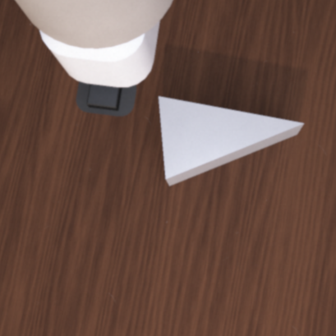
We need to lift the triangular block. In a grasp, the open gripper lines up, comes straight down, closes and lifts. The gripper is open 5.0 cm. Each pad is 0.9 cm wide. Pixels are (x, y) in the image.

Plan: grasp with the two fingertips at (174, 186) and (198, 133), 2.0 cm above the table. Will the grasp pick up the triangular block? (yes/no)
no
